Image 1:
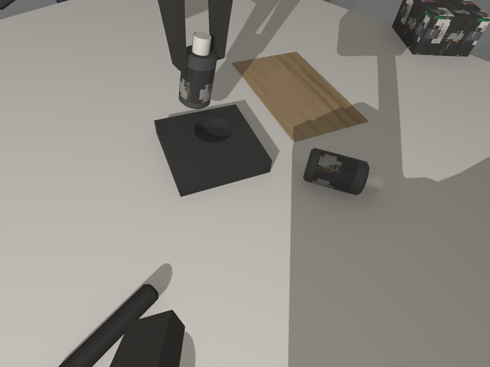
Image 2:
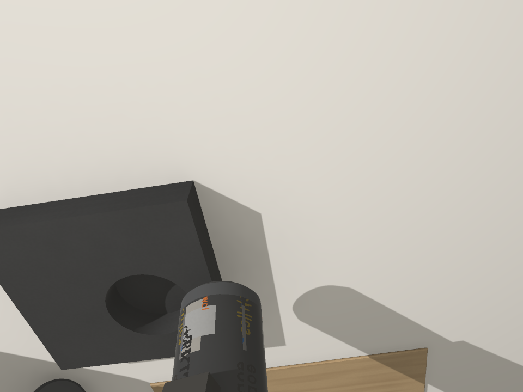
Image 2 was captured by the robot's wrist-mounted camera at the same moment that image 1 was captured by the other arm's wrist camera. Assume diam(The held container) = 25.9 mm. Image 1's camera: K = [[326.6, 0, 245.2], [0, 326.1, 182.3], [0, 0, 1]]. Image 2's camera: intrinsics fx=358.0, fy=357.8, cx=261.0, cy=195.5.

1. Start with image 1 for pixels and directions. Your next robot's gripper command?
Swing the held container's back end 9° left and 4° to the near side, pivoting on its leading end. Move the held container 15 mm right and 26 mm to the near side. Then guide it straight in.

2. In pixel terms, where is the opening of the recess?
(213,129)

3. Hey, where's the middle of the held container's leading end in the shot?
(194,101)

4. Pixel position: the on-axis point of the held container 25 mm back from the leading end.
(197,73)

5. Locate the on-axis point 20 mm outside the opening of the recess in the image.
(213,108)

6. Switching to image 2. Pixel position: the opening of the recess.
(149,306)

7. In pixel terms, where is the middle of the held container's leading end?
(221,301)

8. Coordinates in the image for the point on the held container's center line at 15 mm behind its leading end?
(220,344)

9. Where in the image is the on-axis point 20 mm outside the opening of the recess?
(133,355)

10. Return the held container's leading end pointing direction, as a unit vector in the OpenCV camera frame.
[-0.07, -0.63, 0.77]

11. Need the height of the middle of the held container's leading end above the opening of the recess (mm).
8

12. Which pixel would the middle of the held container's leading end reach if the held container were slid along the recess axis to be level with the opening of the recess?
(223,283)

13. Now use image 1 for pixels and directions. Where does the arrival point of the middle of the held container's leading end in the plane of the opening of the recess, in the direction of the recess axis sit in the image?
(194,109)

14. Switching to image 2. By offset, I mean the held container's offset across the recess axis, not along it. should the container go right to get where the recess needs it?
no
